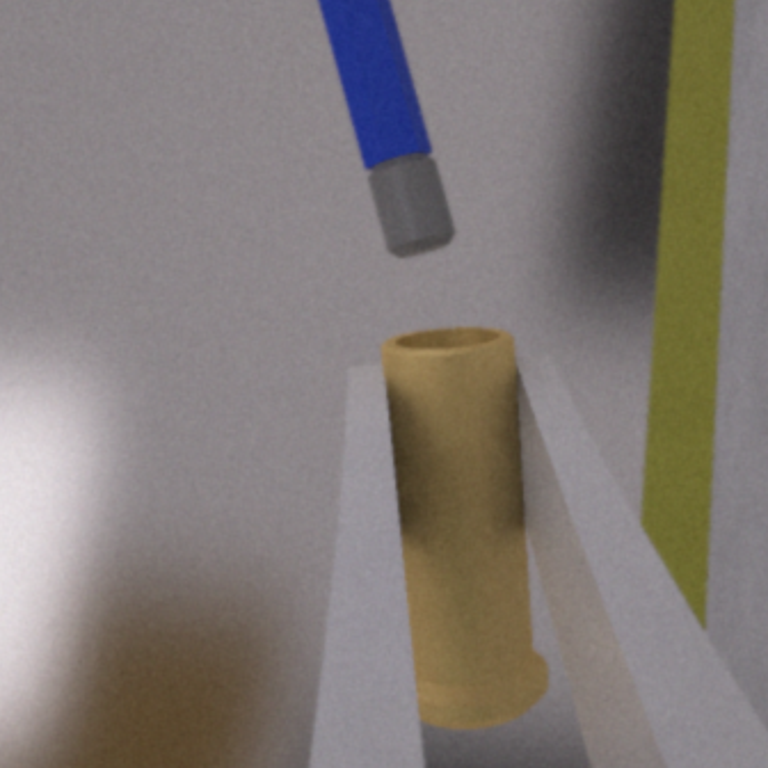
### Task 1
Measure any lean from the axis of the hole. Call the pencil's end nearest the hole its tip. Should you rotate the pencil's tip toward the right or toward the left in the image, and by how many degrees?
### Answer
Toward the left, 12°
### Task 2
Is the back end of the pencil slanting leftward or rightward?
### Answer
It slants leftward.
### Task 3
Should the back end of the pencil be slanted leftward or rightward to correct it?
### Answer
It should be slanted rightward.
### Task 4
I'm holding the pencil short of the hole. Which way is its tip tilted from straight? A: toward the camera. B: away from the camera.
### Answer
A
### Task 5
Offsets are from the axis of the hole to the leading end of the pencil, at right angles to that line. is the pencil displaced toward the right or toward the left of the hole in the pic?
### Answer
toward the left
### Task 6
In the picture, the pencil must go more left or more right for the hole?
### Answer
More right
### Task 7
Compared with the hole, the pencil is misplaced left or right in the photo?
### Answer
Left
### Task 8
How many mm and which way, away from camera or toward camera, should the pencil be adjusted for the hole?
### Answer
5.5 mm toward the camera.
